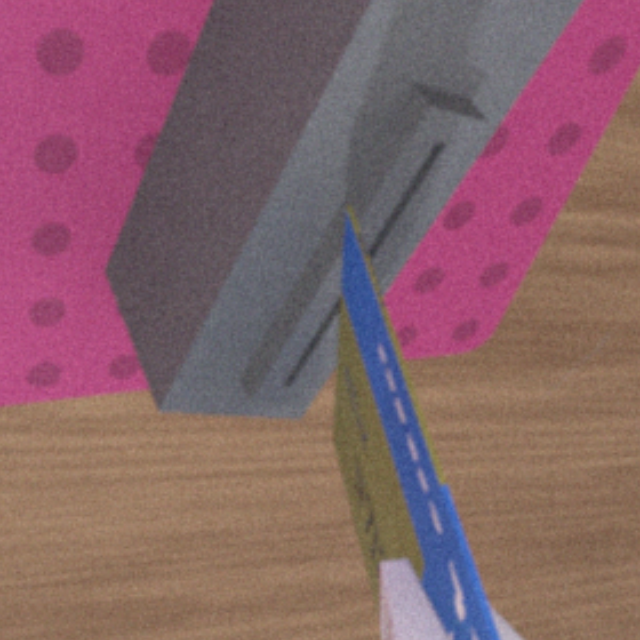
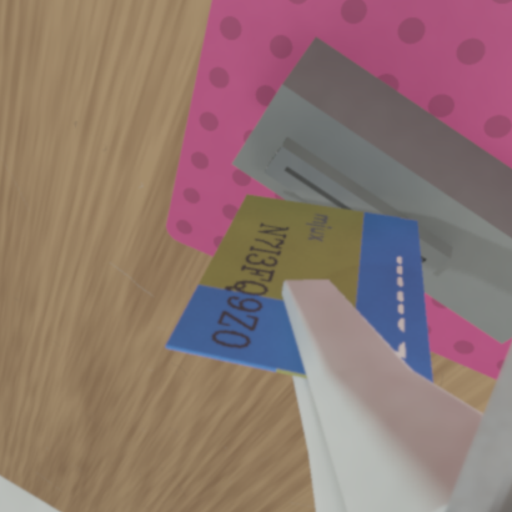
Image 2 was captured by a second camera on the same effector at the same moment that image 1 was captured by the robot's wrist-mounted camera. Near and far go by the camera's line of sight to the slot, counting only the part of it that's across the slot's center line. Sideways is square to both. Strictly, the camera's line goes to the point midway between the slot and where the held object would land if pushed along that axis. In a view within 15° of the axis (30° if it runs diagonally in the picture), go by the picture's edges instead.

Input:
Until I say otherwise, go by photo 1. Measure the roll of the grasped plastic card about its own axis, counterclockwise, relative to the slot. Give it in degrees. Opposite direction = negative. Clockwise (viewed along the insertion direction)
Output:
27
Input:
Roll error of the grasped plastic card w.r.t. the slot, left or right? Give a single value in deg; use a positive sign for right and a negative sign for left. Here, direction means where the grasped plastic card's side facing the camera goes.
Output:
-27
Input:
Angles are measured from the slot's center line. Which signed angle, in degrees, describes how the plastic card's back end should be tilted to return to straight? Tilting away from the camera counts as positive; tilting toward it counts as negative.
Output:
+11°
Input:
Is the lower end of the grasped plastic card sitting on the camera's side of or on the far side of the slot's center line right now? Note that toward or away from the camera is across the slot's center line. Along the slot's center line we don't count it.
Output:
Far side
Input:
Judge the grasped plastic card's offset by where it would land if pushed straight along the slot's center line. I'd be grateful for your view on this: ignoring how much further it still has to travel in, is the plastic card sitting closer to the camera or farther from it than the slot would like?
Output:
farther
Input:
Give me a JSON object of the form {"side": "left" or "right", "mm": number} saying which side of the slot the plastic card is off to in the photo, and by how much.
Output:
{"side": "left", "mm": 7.2}
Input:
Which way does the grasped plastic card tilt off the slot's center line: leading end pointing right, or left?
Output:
Right
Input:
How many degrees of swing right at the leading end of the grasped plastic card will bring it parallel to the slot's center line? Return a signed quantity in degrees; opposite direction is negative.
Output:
-8
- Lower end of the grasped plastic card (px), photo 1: [340, 335]
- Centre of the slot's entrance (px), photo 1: [355, 278]
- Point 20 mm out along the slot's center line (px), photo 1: [400, 358]
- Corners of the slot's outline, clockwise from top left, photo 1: [435, 143], [445, 146], [291, 385], [283, 384]
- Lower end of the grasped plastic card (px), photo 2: [329, 207]
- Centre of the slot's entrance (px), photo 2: [355, 214]
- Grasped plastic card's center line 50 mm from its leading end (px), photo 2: [312, 285]
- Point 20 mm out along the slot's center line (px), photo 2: [342, 251]
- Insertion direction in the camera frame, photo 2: [0.39, -0.62, 0.69]
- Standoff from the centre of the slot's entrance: 5.2 mm
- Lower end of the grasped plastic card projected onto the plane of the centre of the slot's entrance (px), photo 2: [332, 199]
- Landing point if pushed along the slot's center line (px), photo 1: [330, 316]
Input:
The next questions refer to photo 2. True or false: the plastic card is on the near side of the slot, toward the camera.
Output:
True
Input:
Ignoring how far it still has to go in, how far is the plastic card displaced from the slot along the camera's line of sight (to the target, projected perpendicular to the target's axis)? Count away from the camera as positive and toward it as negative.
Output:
-3.0 mm
